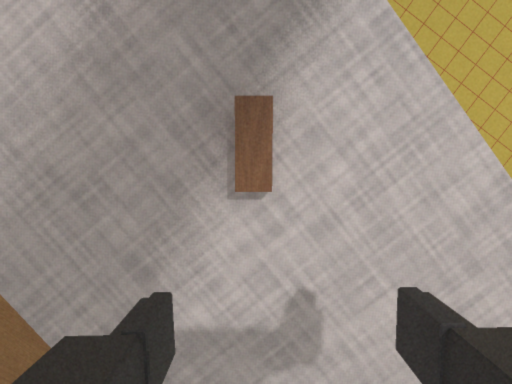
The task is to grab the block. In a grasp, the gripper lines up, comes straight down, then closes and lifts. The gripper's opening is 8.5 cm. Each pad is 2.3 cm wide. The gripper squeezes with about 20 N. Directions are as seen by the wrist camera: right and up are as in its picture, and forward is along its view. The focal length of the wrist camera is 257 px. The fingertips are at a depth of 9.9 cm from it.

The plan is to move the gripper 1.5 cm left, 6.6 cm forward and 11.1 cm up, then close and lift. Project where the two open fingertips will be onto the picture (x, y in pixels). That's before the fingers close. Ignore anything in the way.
[183, 97] and [316, 95]

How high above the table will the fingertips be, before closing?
0.3 cm

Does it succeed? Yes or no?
Yes
